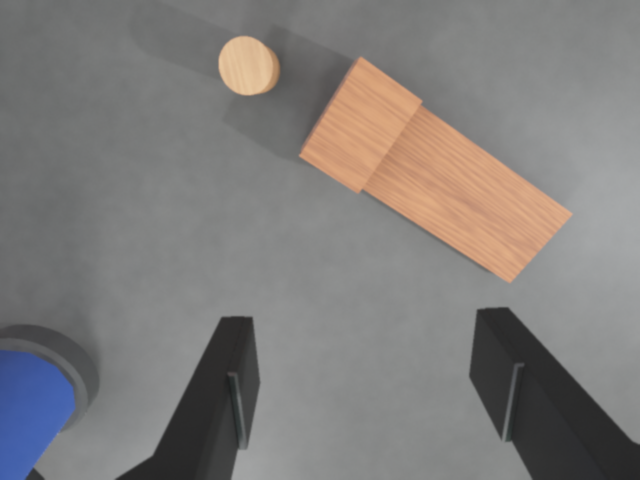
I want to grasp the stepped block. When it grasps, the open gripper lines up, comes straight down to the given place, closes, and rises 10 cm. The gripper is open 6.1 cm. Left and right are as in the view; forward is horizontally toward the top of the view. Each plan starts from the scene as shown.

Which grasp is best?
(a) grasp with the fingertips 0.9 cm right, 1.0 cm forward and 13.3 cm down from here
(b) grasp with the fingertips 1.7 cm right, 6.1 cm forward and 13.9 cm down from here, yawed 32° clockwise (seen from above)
(b)

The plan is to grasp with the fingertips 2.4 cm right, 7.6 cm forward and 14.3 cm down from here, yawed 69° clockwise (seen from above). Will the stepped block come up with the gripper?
No

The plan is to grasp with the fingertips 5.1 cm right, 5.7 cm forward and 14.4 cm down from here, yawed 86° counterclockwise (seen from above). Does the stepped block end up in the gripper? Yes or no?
No

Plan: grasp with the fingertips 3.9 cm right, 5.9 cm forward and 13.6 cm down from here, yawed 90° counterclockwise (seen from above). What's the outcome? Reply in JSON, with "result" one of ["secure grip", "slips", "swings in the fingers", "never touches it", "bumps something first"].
{"result": "slips"}

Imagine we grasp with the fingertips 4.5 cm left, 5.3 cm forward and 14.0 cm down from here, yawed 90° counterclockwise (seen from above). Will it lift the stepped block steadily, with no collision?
No

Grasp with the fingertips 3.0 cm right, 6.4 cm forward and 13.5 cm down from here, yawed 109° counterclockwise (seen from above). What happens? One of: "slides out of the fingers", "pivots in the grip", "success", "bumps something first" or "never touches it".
slides out of the fingers

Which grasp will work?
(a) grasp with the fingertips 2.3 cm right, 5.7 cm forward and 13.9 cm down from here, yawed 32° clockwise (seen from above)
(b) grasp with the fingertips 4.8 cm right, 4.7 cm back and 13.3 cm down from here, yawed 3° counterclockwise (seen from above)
(a)

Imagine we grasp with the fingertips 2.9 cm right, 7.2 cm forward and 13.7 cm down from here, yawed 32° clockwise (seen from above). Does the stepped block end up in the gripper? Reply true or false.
true

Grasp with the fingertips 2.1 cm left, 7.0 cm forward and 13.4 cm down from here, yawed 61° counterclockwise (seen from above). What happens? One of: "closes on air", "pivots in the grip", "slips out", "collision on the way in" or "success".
closes on air

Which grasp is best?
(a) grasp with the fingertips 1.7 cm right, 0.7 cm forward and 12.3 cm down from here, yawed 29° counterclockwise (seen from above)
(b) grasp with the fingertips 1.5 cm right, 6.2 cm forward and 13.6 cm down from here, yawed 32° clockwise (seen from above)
(b)

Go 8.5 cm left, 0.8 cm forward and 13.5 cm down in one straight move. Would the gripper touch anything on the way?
No.
